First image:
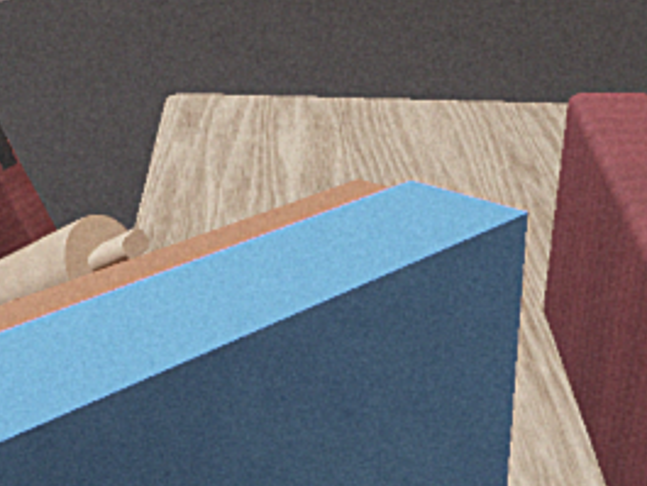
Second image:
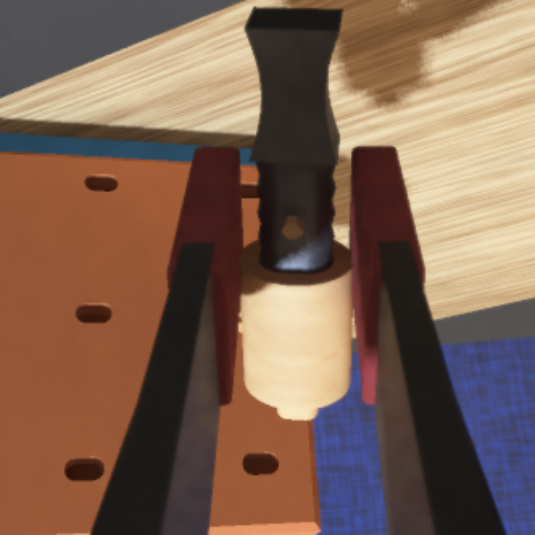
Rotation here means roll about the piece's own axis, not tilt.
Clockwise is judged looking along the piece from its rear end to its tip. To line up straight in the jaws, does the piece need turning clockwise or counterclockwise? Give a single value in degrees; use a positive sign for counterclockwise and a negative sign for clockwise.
5.6
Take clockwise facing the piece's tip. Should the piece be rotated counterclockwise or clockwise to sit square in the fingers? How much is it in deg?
clockwise, 5.6 degrees
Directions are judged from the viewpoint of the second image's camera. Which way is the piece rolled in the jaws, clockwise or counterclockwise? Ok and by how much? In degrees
clockwise, 5.6 degrees
